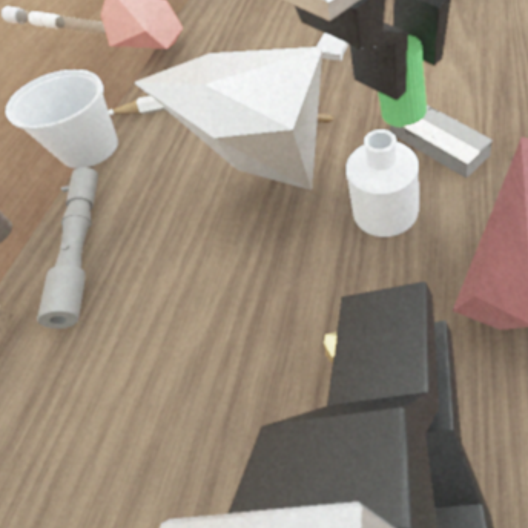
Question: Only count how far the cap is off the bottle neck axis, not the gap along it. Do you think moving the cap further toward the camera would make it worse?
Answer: Yes
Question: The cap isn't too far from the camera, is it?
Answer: No, it isn't.
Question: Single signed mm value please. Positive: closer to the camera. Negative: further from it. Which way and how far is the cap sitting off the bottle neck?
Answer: 2.5
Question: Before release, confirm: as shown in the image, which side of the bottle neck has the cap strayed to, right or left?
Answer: Right
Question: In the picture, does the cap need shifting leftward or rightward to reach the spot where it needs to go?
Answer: It needs shifting leftward.
